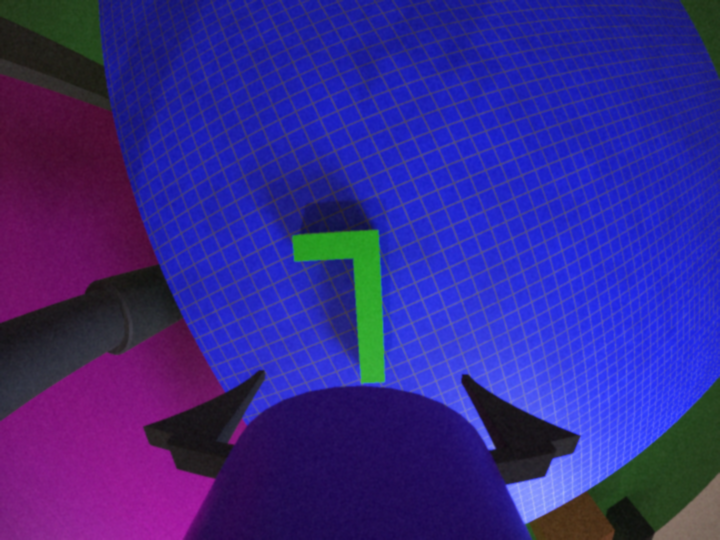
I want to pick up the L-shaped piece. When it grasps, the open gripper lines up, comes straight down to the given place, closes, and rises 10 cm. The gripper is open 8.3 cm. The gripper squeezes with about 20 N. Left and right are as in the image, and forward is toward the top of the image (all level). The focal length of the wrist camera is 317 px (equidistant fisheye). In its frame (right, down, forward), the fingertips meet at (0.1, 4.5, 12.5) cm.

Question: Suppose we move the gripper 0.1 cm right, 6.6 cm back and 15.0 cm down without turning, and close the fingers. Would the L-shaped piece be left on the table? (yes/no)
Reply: no

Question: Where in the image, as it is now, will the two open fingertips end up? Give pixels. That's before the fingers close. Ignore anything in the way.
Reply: (321, 362) and (410, 364)

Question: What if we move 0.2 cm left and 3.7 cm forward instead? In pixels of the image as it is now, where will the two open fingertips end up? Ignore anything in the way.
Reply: (252, 288) and (464, 292)

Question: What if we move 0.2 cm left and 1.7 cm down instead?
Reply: (270, 358) and (446, 361)

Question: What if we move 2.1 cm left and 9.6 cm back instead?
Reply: (254, 509) and (398, 519)

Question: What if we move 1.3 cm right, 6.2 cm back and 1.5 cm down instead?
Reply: (310, 459) and (460, 458)
